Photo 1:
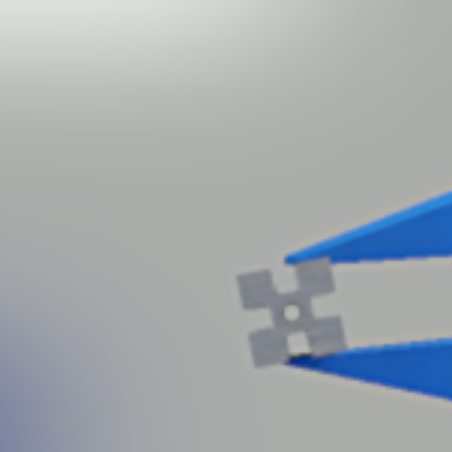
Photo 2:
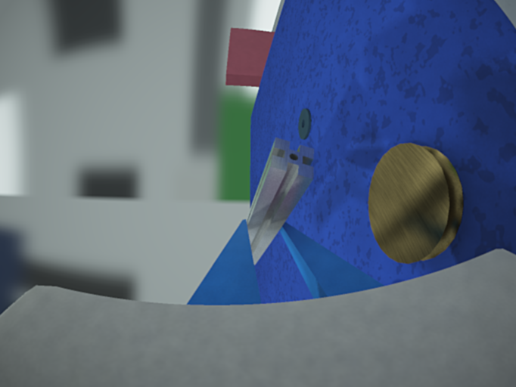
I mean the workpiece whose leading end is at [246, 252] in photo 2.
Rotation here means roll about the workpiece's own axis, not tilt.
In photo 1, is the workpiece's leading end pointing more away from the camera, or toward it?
Toward
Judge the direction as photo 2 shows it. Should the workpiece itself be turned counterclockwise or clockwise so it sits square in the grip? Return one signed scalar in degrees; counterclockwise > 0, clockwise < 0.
14
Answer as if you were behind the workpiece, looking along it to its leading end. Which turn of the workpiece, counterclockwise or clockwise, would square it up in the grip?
Counterclockwise
